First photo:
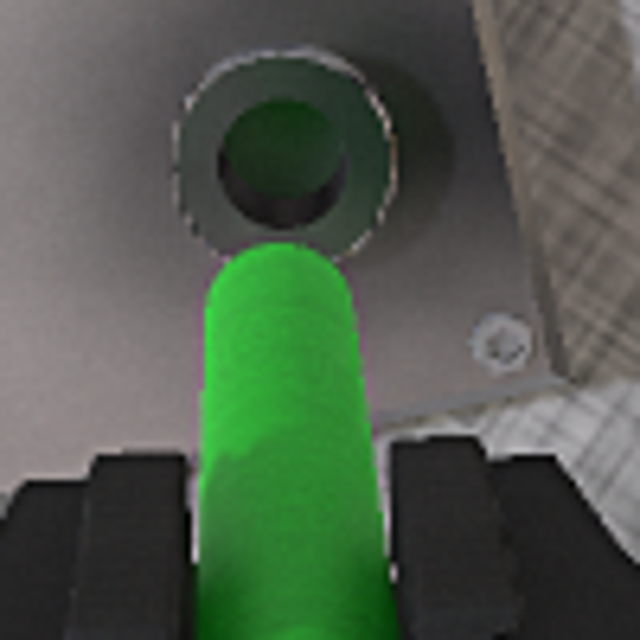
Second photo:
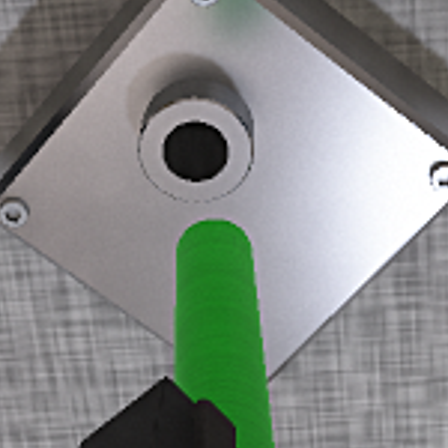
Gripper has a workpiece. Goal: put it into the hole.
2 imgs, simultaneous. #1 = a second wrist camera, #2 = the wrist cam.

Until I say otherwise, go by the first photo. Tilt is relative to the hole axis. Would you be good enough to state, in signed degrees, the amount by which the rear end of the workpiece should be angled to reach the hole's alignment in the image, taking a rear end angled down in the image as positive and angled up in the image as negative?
-5°
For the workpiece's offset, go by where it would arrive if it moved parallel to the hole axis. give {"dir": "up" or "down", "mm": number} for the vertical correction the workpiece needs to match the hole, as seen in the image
{"dir": "up", "mm": 6}
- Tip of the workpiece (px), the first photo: (279,315)
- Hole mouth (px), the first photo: (283,164)
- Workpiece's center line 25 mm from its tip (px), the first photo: (284,411)
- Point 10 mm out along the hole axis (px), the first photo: (281,178)
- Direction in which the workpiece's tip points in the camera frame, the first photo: [-0.03, -0.26, 0.97]
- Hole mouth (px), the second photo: (195,151)
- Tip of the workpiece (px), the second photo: (214,254)
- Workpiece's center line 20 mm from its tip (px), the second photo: (217,318)
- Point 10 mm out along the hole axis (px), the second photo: (192,177)
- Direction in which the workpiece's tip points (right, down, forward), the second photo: [0.00, -0.35, 0.94]
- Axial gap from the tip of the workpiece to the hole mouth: 43 mm
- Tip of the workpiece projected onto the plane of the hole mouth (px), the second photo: (222,131)
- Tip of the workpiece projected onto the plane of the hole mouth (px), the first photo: (286,234)
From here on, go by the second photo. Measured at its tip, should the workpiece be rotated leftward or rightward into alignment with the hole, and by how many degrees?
Rightward, 3°
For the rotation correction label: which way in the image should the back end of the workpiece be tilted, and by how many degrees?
Left, 3°
